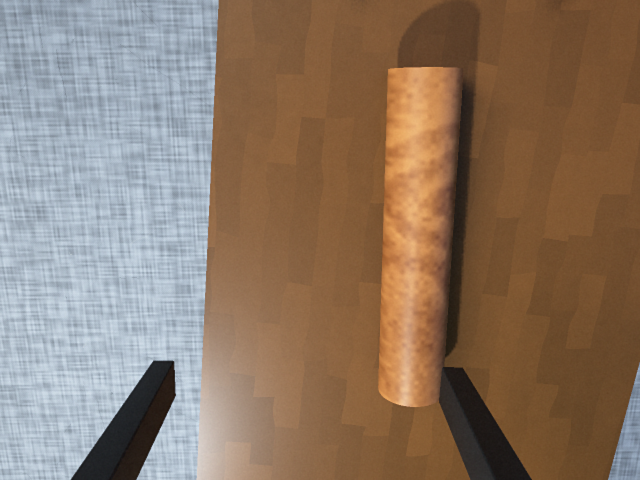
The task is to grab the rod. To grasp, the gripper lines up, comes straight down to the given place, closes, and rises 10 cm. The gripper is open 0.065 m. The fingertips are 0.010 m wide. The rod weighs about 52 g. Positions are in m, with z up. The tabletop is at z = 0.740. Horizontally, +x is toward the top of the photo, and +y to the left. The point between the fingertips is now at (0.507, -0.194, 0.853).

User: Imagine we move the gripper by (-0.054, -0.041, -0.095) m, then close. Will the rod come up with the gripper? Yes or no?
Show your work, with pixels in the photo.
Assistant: Open fingertips: (330, 381) and (477, 384)
Their height above the table: 0.018 m
Way in: clear.
The fingers overlap it by 0.011 m from their tips.
Width at the pads: 0.027 m
Once gripped, the pads press on it about 15° from head-on.
Weight: about 52 g
Center of mass: (417, 241), 0.065 m horizontally from the middle of where it's gripped
The pads can hold that.
Answer: Yes

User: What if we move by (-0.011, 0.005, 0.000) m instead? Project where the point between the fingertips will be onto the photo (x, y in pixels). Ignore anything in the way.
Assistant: (287, 422)

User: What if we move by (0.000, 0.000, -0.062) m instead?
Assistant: (310, 293)

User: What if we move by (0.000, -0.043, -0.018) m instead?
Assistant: (462, 348)
